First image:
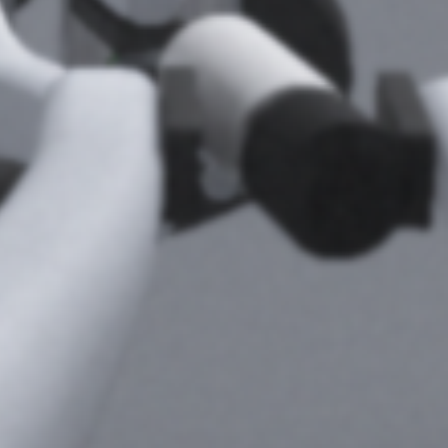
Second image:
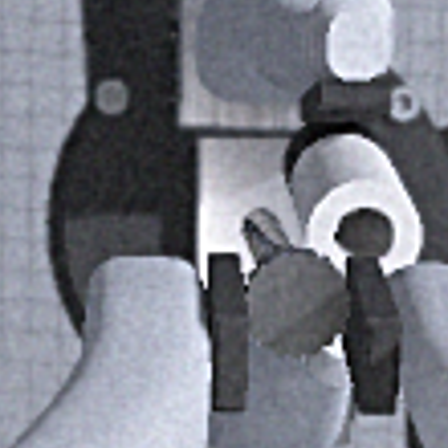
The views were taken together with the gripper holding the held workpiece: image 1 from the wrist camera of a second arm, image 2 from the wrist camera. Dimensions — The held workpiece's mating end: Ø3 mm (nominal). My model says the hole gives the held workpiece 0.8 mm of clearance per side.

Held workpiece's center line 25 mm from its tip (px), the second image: (295, 300)
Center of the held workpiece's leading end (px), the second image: (259, 225)
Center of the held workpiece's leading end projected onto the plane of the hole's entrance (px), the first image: (223, 183)
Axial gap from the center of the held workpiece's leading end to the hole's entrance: 0.2 mm
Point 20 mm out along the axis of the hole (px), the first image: (145, 11)
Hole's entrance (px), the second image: (364, 236)

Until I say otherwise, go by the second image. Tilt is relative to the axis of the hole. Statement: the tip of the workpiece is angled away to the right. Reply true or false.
false

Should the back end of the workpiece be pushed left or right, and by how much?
Left, 2.0°
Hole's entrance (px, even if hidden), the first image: (217, 76)

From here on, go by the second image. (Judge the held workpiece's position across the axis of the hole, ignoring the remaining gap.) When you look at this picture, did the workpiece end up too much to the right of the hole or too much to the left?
left

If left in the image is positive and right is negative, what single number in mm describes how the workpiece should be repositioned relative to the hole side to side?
-8.1 mm
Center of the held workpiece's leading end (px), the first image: (222, 182)
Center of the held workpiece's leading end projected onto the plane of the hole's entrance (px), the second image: (259, 225)

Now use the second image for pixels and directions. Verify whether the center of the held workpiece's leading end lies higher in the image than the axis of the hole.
Yes

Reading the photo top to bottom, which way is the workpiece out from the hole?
Toward the top
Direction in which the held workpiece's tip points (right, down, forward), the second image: [-0.05, -0.28, 0.96]
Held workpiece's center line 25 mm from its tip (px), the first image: (147, 80)

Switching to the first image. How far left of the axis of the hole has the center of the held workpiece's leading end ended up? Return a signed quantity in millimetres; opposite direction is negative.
-0.6

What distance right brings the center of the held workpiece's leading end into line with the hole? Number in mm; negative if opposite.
-0.6
